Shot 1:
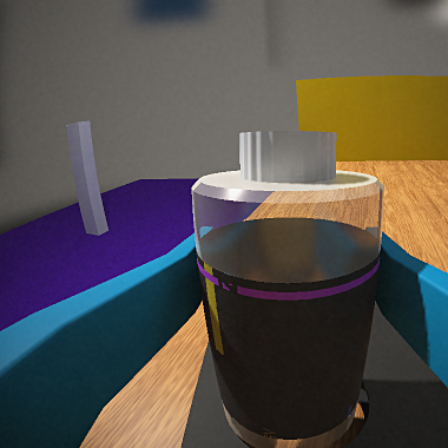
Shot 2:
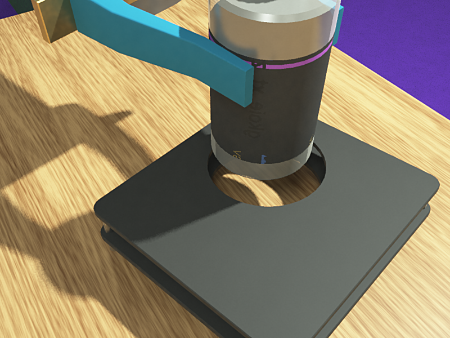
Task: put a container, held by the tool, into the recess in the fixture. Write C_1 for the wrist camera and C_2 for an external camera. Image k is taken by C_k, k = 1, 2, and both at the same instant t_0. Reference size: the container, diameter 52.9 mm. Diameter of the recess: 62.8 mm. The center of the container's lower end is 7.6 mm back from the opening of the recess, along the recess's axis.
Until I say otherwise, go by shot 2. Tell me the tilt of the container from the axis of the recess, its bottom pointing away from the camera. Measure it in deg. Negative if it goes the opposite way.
6
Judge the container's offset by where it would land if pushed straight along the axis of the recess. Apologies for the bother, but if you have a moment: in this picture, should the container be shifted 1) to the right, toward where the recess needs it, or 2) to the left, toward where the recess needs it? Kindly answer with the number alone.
1
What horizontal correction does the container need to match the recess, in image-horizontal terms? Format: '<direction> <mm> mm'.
right 3 mm
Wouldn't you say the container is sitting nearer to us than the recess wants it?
No
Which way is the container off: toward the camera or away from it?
Away from the camera, 7 mm.
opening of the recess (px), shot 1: (298, 401)
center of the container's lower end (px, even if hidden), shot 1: (290, 405)
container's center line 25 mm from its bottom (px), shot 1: (289, 366)
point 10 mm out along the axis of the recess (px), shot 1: (296, 389)
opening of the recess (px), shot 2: (266, 162)
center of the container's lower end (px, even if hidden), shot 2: (261, 143)
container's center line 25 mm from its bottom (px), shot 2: (264, 108)
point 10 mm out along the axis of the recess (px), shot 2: (267, 148)
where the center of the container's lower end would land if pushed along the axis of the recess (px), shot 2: (260, 154)
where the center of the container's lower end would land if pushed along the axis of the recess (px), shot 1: (291, 413)
